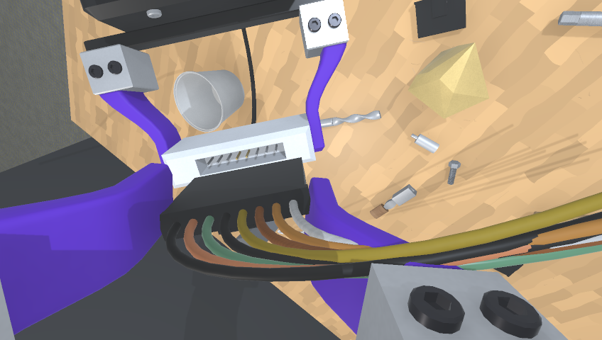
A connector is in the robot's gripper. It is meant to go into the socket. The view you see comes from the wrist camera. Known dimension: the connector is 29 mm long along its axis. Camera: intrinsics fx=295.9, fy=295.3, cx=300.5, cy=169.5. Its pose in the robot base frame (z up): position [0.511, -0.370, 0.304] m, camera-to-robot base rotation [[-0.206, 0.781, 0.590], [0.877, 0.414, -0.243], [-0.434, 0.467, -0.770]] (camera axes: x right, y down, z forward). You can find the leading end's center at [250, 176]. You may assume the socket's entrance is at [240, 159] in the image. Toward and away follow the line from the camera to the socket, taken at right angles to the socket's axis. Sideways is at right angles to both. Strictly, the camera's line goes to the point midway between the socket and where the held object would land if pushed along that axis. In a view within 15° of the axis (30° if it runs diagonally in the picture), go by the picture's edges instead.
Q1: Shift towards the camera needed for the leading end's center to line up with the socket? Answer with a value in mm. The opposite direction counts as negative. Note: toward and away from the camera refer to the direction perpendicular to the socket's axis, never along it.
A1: -4

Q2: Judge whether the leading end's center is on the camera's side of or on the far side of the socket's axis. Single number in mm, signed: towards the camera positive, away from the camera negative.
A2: +4

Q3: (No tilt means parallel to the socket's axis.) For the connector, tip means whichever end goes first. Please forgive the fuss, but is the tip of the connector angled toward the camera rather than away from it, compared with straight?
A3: No

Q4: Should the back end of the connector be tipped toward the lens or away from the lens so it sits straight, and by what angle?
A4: Away from the lens, 3°

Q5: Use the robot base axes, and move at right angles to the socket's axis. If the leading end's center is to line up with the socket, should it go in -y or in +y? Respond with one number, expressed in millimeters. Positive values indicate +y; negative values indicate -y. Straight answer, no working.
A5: -5

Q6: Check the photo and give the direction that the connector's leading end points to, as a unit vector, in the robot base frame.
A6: [0.33, -0.38, -0.86]

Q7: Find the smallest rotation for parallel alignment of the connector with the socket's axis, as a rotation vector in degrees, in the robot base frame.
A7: [-1, 2, -1]

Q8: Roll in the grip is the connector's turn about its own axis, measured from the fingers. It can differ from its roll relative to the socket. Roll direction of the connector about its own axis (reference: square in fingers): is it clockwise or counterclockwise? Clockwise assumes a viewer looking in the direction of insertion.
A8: Counterclockwise
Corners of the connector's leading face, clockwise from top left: [194, 177], [301, 156], [305, 175], [200, 195]
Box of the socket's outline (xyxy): [194, 142, 286, 175]
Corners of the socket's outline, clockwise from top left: [194, 159], [282, 142], [286, 158], [200, 175]
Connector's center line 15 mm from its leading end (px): [243, 193]
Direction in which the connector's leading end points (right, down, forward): [-0.03, -0.31, 0.95]
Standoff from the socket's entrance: 24 mm
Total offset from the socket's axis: 7 mm
